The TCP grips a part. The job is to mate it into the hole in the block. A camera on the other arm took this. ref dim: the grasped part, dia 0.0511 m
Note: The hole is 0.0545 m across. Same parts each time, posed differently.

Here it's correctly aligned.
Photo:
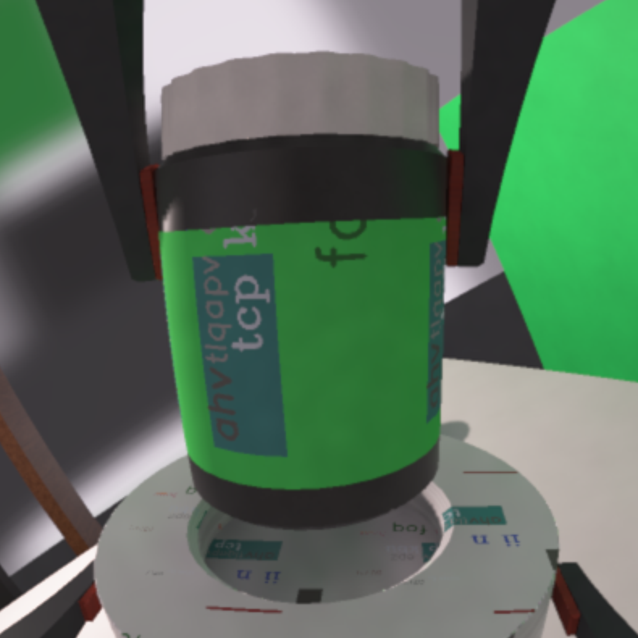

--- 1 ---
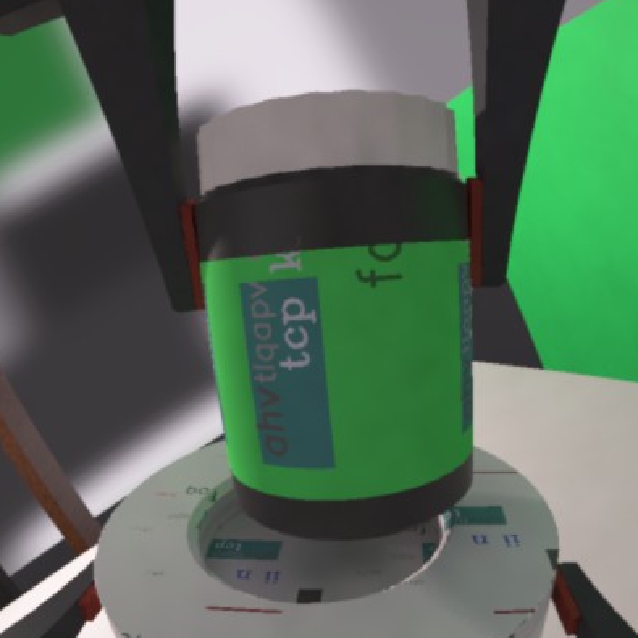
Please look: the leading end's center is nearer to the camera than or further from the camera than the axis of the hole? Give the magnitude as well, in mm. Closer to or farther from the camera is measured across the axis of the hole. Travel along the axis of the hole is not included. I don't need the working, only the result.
further, 2 mm

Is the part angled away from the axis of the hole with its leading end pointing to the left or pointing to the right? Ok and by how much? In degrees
right, 3 degrees

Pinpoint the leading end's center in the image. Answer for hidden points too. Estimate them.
(354, 484)

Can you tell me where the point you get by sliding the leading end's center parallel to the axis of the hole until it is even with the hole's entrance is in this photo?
(355, 506)

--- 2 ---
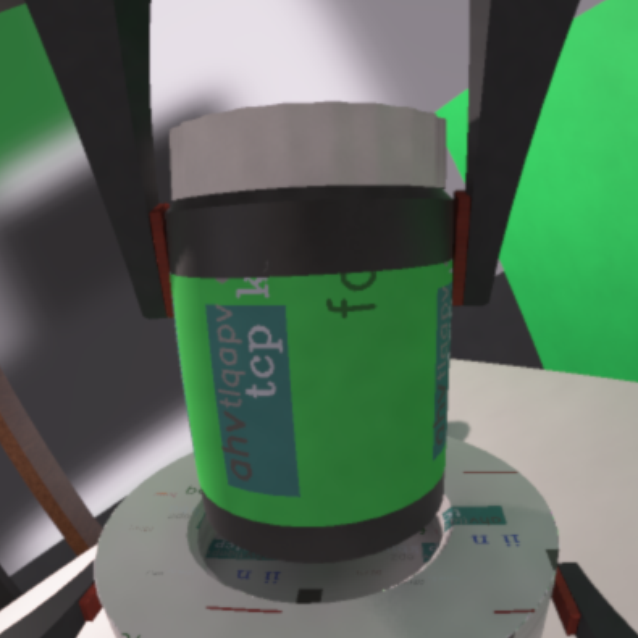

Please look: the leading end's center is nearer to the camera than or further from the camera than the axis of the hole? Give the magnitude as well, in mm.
0 mm

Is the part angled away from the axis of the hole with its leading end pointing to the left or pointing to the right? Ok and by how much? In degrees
0 degrees

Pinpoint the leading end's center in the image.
(323, 496)

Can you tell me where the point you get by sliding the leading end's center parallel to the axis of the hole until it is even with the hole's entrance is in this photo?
(325, 513)
